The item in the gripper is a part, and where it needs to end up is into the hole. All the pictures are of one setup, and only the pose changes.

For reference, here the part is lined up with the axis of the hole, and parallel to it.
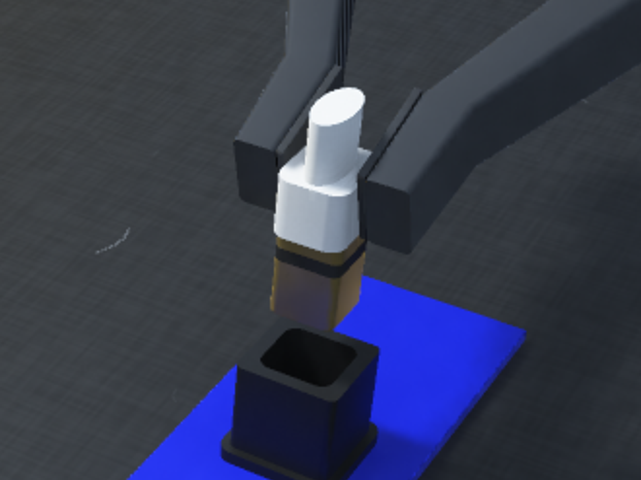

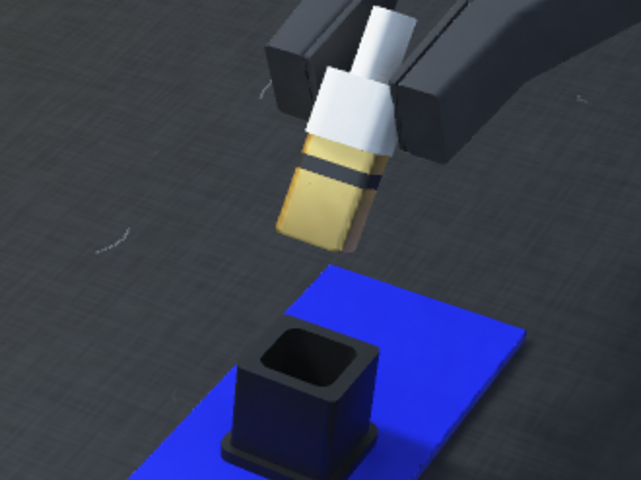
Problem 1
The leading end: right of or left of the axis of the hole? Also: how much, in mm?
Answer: 1.4 mm left
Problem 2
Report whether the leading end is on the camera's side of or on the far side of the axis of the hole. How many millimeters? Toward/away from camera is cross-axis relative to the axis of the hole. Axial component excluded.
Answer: 2.9 mm to the camera's side
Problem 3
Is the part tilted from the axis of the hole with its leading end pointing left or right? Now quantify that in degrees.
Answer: 13° left
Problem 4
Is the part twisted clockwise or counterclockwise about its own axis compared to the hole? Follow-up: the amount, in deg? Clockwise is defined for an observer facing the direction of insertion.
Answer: 6° counterclockwise
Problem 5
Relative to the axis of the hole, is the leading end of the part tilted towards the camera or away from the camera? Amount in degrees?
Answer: 28° towards
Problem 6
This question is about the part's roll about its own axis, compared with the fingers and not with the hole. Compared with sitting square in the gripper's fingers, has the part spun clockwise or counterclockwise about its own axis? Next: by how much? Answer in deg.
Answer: 16° counterclockwise
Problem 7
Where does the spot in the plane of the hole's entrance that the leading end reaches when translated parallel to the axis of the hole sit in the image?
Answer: x=300, y=364
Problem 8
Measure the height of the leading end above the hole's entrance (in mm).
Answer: 31.3

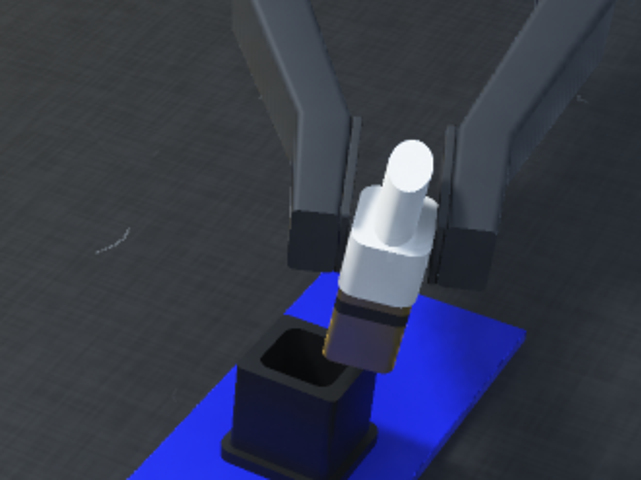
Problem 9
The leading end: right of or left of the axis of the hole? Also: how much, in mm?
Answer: 10.3 mm right
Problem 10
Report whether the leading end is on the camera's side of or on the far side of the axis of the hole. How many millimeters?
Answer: 4.0 mm to the camera's side
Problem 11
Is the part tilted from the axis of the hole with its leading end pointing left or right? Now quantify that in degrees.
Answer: 5° left
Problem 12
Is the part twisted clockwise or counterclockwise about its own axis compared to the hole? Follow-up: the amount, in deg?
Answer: 17° counterclockwise
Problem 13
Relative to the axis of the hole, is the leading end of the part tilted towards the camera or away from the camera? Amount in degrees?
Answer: 6° away
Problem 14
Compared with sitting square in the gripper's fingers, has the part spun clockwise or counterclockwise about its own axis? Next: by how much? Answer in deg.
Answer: 4° clockwise
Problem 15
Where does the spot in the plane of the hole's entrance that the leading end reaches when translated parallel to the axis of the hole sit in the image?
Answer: x=357, y=374
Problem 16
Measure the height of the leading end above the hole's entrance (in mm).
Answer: 7.7

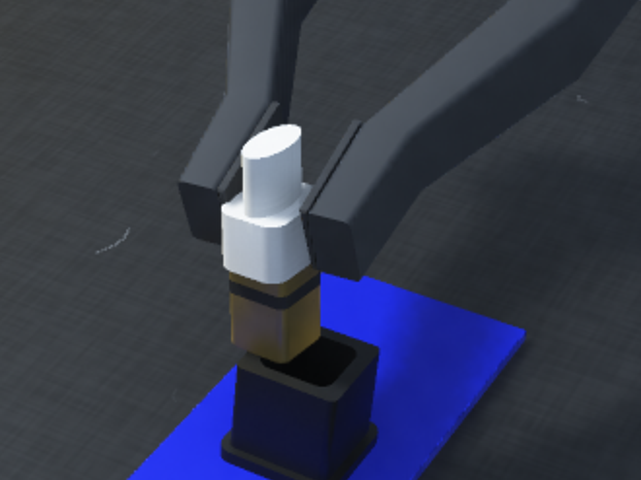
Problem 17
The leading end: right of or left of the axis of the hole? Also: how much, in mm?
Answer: 7.1 mm left
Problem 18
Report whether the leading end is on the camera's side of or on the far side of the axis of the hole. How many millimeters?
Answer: 3.3 mm to the far side
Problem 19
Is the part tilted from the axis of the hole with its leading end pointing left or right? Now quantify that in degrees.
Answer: 6° right
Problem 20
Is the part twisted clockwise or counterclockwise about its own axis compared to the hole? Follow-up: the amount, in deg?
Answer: 9° clockwise
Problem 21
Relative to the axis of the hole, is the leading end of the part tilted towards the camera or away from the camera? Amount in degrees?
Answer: 3° towards
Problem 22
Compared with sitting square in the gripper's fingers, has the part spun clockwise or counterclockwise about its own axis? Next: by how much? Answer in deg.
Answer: 8° clockwise
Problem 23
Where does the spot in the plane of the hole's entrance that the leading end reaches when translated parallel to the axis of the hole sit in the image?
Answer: x=275, y=343
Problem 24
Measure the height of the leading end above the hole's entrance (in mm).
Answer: 1.0

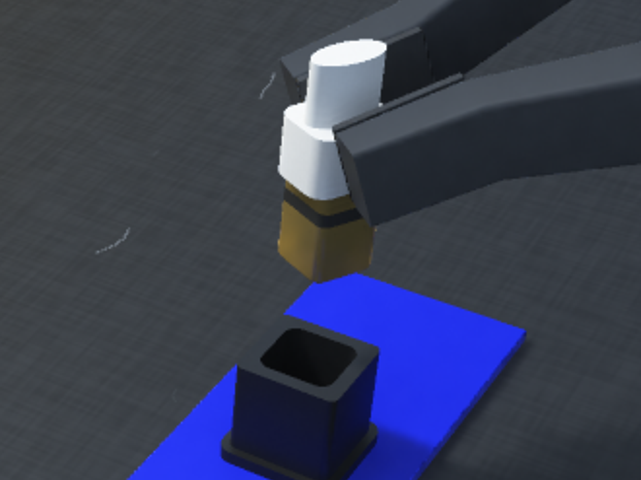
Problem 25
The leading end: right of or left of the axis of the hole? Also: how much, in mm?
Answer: 0.8 mm right
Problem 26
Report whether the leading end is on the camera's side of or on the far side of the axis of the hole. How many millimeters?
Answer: 1.9 mm to the far side
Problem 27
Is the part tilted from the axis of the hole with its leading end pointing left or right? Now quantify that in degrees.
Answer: 0°
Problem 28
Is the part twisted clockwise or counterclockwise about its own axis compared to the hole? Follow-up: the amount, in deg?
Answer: 29° clockwise
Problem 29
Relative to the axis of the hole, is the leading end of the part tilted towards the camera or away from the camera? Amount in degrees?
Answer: 1° towards
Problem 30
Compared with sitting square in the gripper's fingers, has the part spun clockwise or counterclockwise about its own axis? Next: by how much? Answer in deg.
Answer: 14° counterclockwise
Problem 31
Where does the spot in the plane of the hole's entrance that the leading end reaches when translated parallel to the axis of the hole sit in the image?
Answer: x=313, y=351
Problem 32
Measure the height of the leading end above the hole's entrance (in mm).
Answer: 23.9

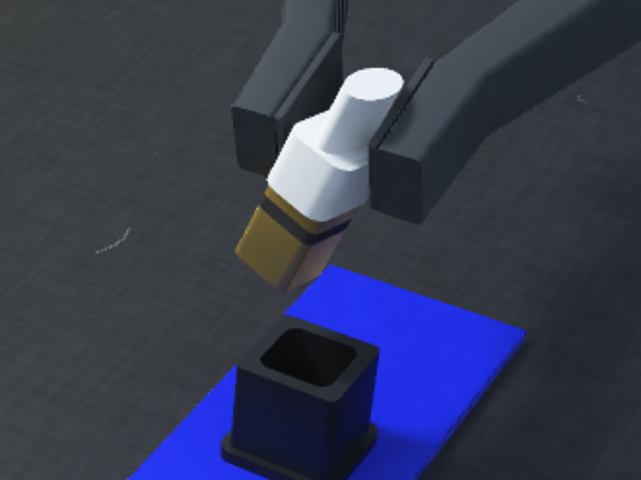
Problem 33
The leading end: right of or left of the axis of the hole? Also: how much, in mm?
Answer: 8.5 mm left
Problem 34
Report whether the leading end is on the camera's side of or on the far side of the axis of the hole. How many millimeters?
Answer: 3.9 mm to the far side
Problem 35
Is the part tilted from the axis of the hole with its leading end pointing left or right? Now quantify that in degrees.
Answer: 18° left
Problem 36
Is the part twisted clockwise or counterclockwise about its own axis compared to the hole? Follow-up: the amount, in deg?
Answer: 12° clockwise
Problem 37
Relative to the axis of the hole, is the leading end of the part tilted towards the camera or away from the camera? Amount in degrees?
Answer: 3° away
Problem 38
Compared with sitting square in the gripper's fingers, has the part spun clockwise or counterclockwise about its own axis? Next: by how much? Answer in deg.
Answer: 12° clockwise
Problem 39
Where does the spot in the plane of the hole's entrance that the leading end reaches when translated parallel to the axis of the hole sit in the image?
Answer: x=269, y=341
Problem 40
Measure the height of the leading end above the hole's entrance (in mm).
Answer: 20.4

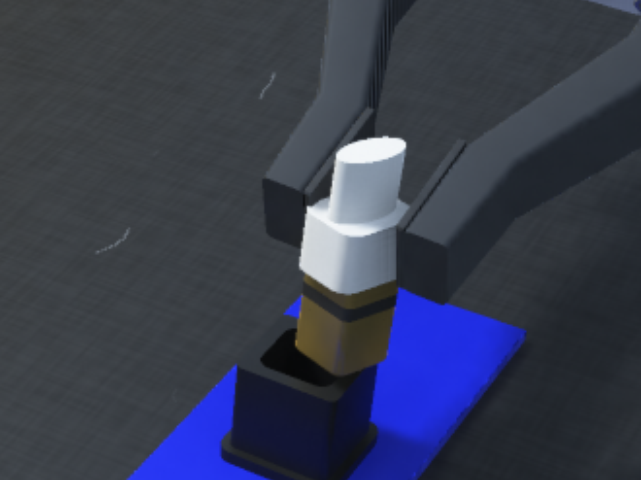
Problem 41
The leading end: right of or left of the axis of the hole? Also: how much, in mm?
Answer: 6.3 mm right
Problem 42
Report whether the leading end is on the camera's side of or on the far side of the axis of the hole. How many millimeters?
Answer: 1.7 mm to the camera's side
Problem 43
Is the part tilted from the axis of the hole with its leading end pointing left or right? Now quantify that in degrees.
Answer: 1° left
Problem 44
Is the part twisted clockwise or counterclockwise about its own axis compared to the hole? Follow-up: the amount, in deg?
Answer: 23° clockwise
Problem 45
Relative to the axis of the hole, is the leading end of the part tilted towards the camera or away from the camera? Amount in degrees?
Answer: 4° towards
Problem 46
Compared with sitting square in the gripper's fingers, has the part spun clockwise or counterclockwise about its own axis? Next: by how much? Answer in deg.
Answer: 21° clockwise
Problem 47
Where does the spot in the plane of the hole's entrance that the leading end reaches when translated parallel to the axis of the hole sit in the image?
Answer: x=338, y=365
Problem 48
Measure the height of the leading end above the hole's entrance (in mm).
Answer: 3.3

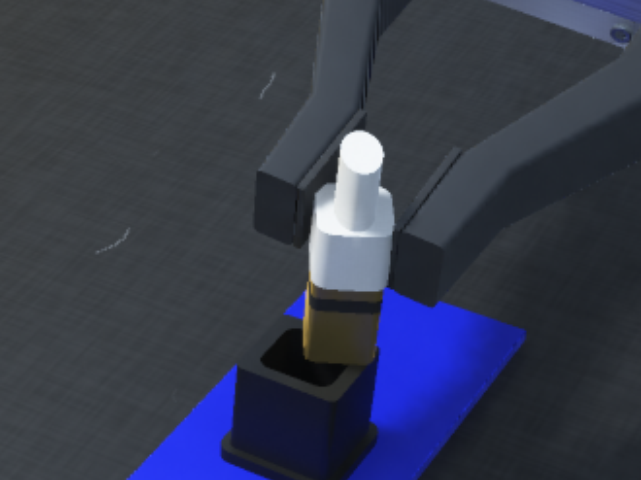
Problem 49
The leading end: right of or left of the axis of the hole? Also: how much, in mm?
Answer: 5.6 mm right
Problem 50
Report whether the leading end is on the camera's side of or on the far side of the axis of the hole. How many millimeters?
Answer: 5.6 mm to the far side
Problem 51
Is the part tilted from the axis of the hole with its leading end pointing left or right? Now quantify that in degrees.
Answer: 0°
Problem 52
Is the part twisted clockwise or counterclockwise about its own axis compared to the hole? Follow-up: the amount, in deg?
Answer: 28° counterclockwise
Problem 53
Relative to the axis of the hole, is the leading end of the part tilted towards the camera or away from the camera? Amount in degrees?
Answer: 0°
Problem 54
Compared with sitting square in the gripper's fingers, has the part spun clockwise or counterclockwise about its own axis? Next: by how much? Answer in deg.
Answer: 29° counterclockwise
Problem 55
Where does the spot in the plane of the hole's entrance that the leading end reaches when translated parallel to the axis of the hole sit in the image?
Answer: x=337, y=344
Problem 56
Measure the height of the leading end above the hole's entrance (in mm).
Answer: 0.2
